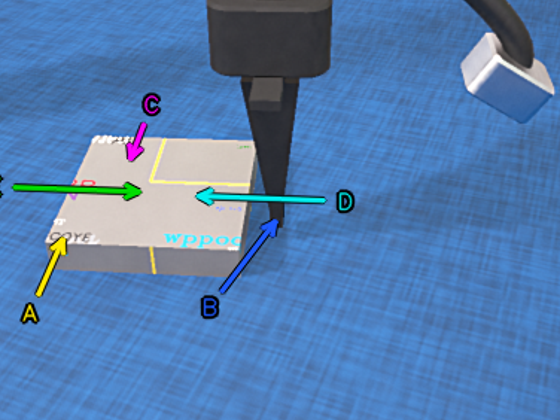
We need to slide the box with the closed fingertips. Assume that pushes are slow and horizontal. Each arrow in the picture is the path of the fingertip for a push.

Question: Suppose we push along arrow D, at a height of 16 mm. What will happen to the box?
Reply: It slides along with almost no turn.
